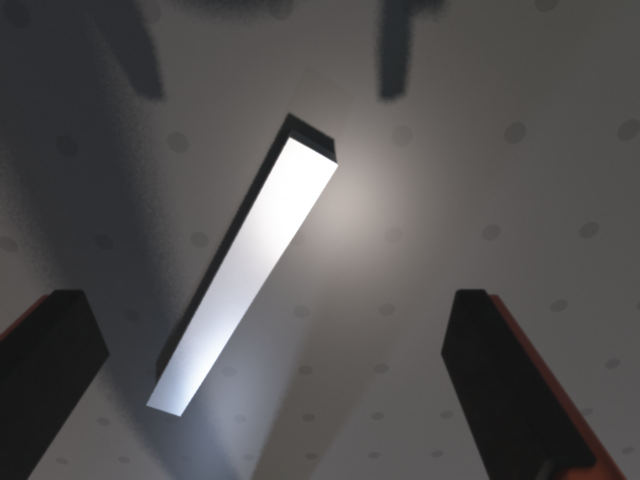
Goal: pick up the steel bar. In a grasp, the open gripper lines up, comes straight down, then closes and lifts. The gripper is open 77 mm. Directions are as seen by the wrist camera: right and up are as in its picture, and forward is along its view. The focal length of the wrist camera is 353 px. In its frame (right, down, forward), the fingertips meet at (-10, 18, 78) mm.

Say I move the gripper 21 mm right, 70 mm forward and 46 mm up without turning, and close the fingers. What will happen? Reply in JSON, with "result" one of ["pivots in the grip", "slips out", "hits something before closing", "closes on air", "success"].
{"result": "pivots in the grip"}
